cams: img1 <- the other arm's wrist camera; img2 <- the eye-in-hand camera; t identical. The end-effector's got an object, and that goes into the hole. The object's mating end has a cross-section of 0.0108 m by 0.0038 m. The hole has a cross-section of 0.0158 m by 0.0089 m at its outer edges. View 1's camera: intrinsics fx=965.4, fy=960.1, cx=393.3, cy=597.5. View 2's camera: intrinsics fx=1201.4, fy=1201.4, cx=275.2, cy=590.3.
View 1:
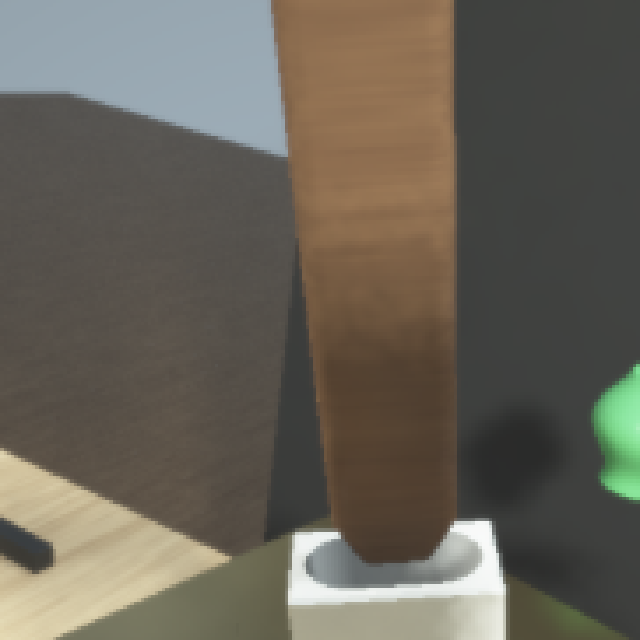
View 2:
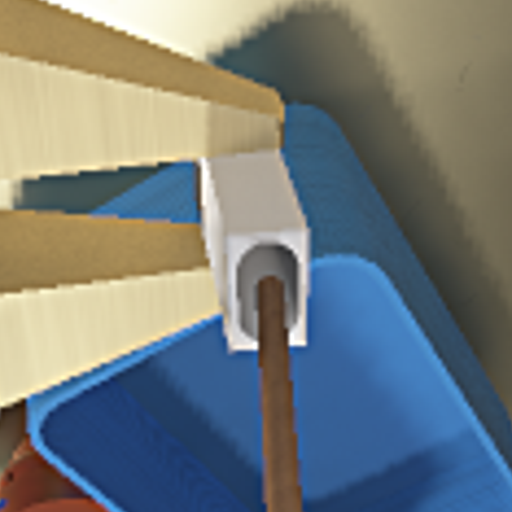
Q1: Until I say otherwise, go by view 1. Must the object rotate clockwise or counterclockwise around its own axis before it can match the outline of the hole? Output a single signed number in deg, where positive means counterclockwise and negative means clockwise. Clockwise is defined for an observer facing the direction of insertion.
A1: 0
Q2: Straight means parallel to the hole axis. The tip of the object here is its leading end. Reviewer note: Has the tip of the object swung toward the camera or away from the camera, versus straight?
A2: The tip has swung 7° away from the camera.
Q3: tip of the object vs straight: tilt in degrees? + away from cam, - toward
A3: +7°
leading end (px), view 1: (396, 554)
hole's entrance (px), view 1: (393, 558)
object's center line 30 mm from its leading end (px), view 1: (375, 215)
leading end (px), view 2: (269, 296)
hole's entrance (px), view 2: (268, 293)
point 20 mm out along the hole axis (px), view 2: (290, 371)
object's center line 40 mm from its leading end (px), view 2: (281, 470)
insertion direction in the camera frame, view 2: [-0.15, -0.68, 0.72]
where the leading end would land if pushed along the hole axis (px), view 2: (269, 295)
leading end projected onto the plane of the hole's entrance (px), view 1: (396, 556)
